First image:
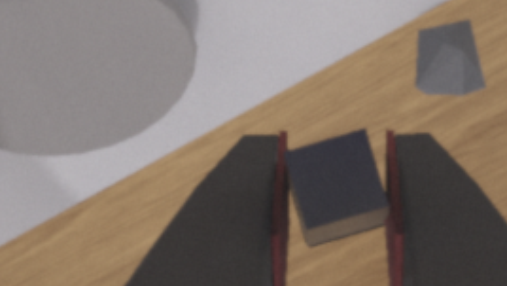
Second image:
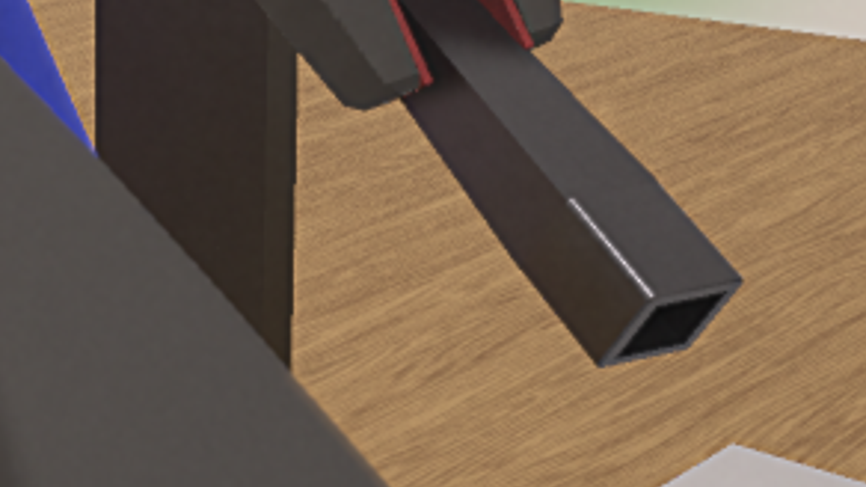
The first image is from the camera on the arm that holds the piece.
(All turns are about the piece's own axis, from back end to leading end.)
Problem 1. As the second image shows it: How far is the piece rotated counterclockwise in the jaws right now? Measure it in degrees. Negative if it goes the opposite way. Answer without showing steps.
-16
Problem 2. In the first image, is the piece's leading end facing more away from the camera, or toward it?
away
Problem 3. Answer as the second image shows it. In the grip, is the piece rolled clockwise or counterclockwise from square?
clockwise
